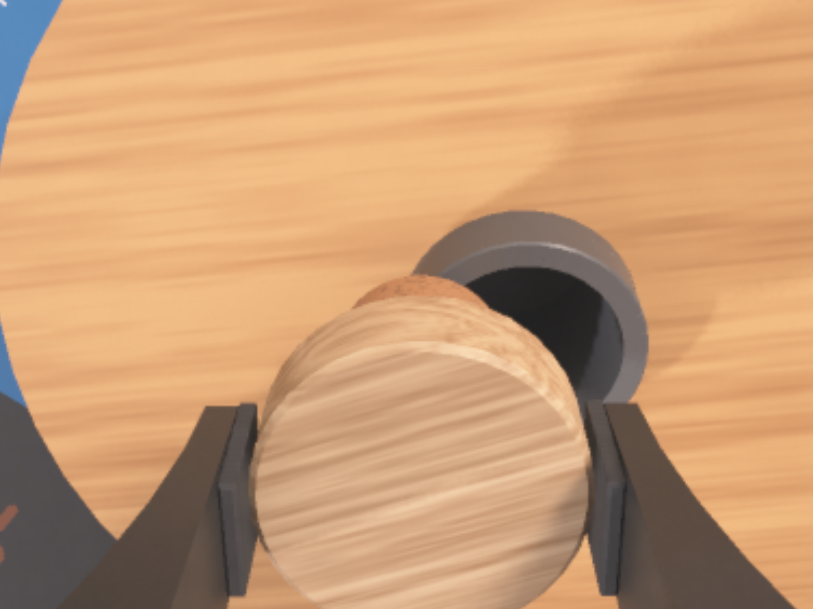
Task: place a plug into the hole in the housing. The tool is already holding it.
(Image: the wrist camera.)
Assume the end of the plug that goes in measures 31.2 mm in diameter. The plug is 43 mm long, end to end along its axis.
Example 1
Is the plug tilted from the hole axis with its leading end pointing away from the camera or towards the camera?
Away

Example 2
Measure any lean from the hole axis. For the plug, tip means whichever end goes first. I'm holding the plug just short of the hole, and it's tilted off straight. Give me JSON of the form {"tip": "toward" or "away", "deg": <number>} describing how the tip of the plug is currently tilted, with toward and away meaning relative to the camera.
{"tip": "away", "deg": 5}

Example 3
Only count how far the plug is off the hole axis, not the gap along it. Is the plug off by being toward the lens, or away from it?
Toward the lens, 3.6 mm.

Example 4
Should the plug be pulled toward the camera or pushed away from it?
pushed

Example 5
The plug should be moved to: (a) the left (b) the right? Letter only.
b

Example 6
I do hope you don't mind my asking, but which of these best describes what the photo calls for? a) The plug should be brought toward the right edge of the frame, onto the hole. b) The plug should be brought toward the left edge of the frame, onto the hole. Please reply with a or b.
a
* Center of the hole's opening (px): (523, 355)
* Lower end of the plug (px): (420, 352)
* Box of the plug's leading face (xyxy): [337, 275, 502, 424]
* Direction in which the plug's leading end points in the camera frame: [0.01, -0.42, 0.91]
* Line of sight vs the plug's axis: 26°
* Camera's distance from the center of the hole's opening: 19.5 cm
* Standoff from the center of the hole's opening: 2.7 mm
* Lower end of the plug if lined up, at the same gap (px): (525, 363)
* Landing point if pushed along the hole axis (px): (420, 343)
